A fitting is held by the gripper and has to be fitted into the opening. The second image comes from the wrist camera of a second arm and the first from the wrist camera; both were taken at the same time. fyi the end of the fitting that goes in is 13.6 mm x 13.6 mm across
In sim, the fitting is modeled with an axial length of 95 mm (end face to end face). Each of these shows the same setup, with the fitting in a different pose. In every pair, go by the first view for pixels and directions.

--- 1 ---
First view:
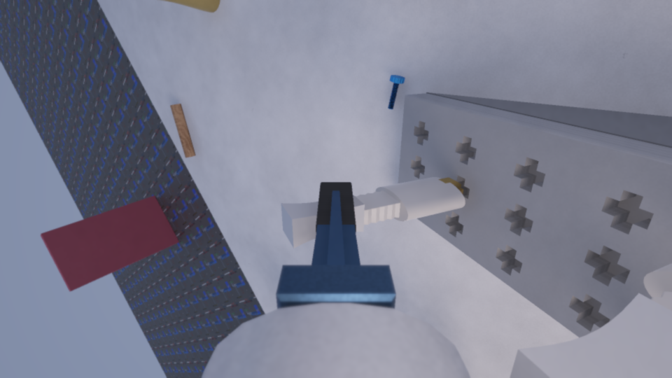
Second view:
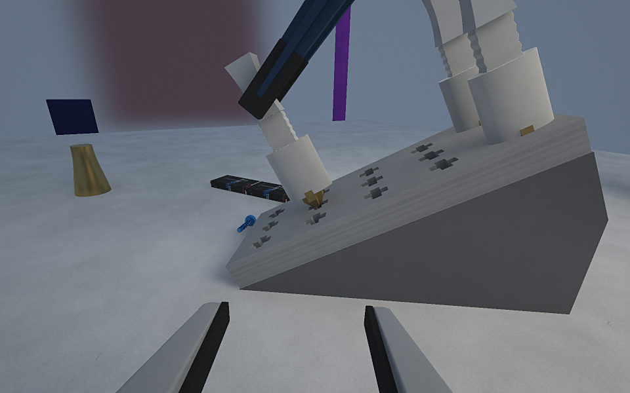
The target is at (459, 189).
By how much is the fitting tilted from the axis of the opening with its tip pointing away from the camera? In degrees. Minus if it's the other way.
0.0

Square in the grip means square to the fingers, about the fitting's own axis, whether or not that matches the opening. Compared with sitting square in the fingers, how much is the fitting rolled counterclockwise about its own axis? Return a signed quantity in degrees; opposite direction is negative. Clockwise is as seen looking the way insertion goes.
0.0

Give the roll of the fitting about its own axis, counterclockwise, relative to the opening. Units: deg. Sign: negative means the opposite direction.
0.0

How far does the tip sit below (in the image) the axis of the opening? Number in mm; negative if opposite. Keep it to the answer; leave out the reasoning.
0.0

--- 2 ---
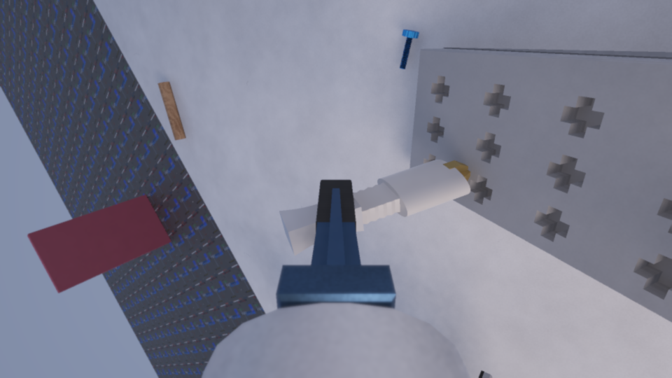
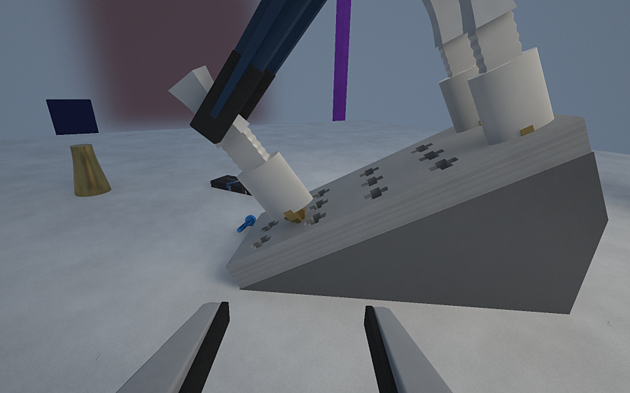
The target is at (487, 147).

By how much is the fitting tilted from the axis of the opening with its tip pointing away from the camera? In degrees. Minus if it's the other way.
-9.2

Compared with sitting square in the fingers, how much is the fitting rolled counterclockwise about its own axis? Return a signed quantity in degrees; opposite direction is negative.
-7.4

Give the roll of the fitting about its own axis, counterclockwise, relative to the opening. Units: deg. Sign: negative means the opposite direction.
-6.9

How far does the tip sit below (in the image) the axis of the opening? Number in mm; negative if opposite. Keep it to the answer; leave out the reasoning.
9.1

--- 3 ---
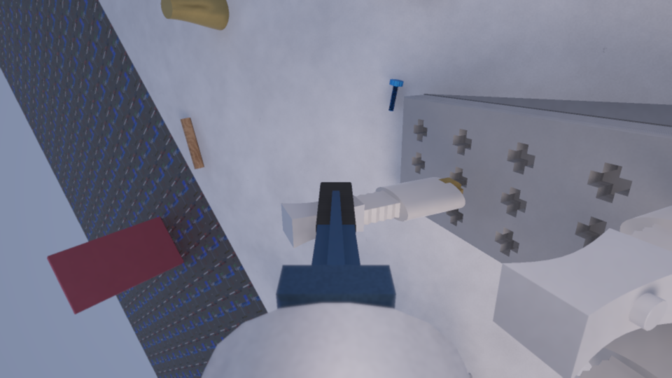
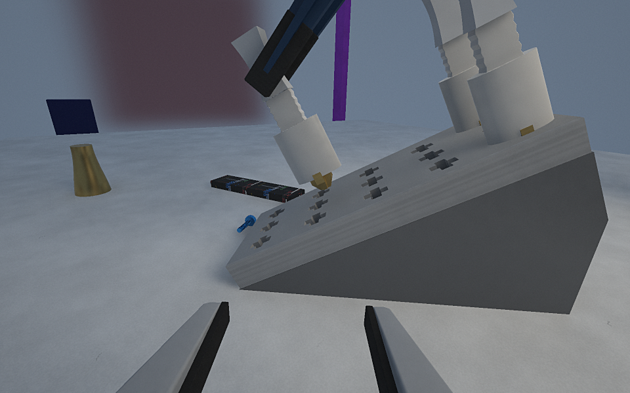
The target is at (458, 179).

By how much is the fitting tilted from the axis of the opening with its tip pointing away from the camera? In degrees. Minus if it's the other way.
0.0

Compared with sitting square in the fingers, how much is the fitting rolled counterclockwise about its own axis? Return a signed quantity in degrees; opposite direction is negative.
0.0

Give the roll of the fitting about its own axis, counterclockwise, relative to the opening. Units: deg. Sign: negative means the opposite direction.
-3.4

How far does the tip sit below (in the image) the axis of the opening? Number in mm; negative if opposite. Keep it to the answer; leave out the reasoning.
5.3

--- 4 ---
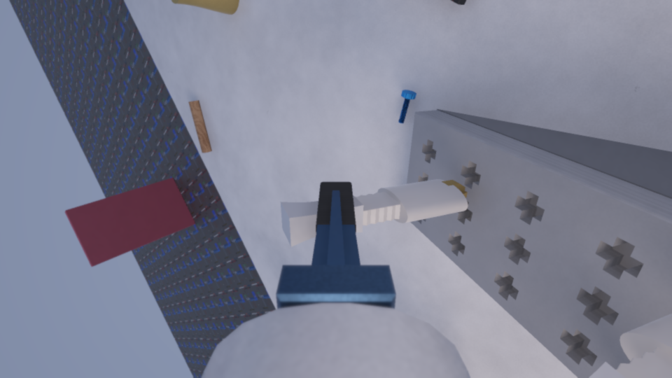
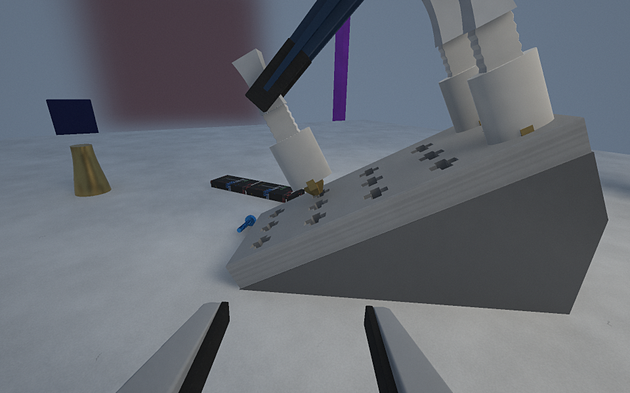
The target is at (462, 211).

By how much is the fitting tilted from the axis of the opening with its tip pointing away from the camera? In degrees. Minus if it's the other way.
0.2

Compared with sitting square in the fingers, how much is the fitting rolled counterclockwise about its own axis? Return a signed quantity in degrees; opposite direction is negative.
0.0

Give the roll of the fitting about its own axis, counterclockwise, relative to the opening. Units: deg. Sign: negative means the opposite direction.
2.5

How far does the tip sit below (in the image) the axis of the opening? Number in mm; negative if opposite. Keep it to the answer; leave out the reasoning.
-10.0
